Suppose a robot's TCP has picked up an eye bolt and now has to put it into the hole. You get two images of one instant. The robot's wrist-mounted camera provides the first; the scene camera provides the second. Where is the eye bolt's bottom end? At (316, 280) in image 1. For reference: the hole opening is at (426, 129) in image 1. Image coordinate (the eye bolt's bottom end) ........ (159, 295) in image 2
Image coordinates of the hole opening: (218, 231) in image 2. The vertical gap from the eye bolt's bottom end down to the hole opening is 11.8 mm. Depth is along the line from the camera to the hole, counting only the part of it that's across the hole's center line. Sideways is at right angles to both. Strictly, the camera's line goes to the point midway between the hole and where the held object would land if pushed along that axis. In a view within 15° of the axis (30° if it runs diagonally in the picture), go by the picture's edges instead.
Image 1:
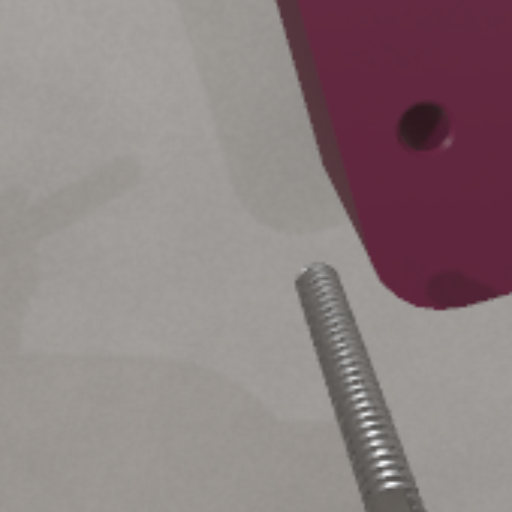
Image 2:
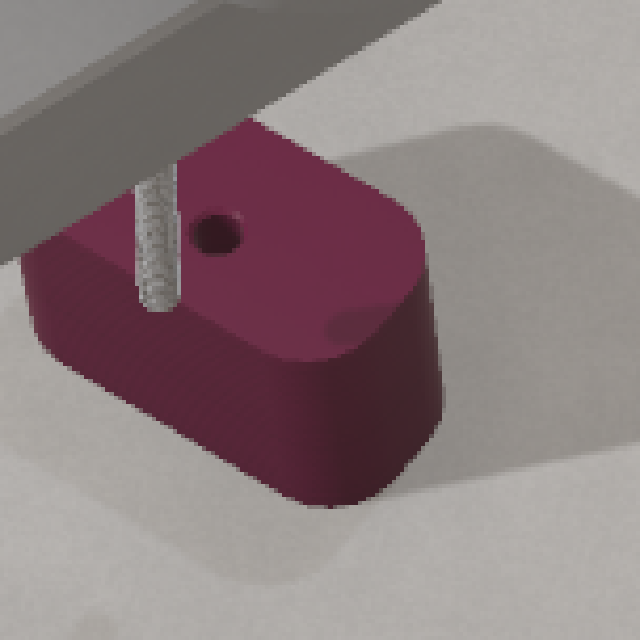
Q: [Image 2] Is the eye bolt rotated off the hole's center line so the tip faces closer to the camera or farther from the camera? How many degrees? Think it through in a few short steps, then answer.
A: Tip at (159, 295)
20 mm back along its center line: (155, 185)
If it were straight, that would be at (137, 170)
The difference has a component of 17.3 px closer to the camera
At about 9.06 px/mm, that's 17.3 / 9.06 = 1.9 mm
Its rear end leans asin(1.9 / 20) = 5° that way, so its tip points farther from the camera
Answer: Farther, 5°
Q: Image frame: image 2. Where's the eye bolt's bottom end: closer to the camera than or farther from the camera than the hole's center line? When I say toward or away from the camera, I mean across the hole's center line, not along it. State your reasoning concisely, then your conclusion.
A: Image 2: tip at (159, 295), hole at (218, 231)
Image 1: tip at (316, 280), hole at (426, 129)
Let g be the gap along the axis, d the offset away from image 2's camera, and s the offset to the right in image 2
s ≈ -6.4 mm
In image 2 it looks -4.8 mm out along the axis: 0.58 g + 0.82 d + 0.01 s = -4.8
In image 1 it looks 5.3 mm out along the axis: 0.42 g - 0.39 d + 0.82 s = 5.3
Solving: g = 11.9 mm, d = -14.2 mm
Answer: Closer
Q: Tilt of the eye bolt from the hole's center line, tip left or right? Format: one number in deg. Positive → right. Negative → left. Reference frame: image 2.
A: -4
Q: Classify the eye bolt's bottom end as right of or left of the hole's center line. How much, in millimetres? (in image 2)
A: Left, 6.4 mm
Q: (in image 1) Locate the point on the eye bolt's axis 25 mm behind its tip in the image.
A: (383, 474)
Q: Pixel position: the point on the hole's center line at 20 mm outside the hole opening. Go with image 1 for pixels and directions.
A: (490, 214)
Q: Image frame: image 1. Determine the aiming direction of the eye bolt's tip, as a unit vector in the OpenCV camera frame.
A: [-0.02, -0.37, 0.93]
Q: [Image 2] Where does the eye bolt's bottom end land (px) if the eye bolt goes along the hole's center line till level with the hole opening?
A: (172, 366)
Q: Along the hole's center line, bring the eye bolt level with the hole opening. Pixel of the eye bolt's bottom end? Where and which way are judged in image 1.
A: (294, 225)
